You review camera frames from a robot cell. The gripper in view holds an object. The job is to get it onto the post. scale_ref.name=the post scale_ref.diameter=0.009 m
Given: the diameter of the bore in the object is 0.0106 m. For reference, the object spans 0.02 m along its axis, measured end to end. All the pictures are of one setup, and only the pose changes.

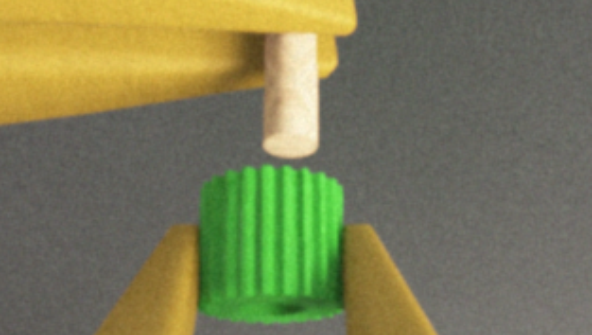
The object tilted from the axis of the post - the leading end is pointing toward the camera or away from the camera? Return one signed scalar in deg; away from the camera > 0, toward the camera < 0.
-2
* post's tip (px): (290, 145)

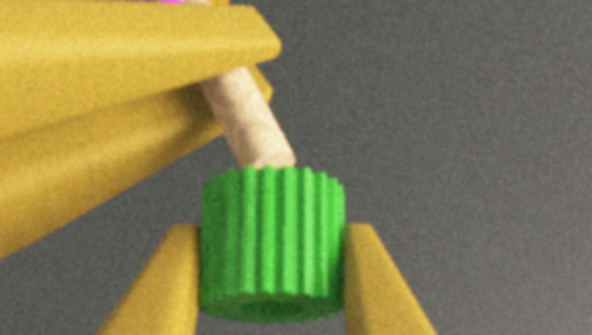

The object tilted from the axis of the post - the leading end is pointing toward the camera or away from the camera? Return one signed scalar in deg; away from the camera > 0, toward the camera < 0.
-4
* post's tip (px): (270, 168)

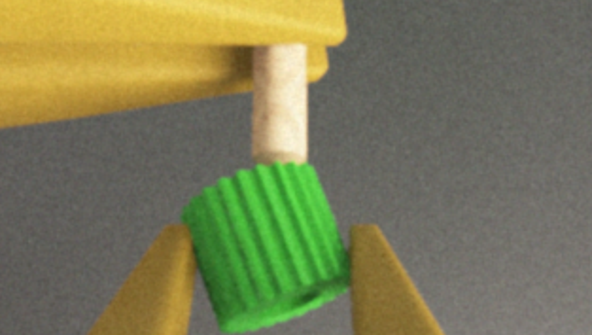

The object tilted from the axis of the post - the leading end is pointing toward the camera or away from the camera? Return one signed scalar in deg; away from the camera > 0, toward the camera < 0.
+4
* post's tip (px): (279, 159)
